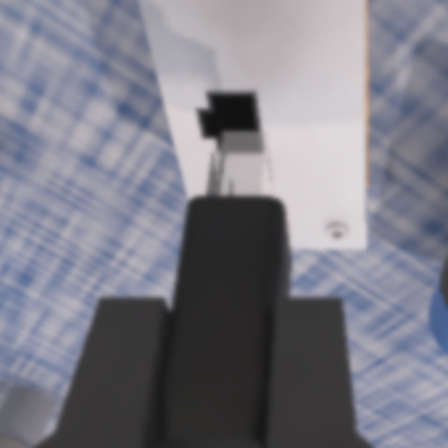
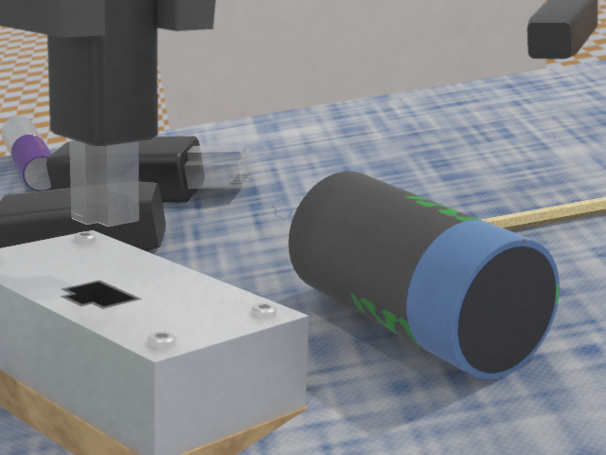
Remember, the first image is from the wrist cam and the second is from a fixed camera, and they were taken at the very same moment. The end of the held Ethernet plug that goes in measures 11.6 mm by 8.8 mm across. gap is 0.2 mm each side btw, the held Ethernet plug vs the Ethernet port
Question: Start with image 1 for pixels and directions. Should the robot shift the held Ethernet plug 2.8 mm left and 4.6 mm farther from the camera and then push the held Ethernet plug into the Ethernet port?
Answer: Yes. It's already straight, so go ahead.
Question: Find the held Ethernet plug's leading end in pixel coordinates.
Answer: (249, 160)
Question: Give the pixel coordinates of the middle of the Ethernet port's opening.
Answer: (236, 123)
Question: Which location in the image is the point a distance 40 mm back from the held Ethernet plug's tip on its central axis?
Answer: (226, 375)
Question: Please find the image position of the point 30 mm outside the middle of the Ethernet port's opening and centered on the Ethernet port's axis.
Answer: (219, 261)
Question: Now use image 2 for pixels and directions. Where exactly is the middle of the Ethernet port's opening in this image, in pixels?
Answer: (101, 294)
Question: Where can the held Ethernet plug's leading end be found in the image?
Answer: (105, 217)
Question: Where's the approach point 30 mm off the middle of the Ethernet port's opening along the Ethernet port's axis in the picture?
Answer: (98, 128)
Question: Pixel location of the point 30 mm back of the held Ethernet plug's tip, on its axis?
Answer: (102, 50)
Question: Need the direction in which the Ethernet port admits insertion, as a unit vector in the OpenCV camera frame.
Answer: [-0.04, 0.96, 0.27]
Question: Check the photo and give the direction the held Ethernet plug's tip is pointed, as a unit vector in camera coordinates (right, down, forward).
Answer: [-0.03, 0.96, 0.27]
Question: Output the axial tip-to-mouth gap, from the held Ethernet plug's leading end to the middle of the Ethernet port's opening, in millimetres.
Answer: 12.8 mm
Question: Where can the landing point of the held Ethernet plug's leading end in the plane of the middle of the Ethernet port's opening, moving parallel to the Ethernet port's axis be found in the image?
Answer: (106, 284)
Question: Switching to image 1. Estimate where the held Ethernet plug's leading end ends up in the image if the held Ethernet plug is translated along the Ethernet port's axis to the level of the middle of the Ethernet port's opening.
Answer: (255, 105)
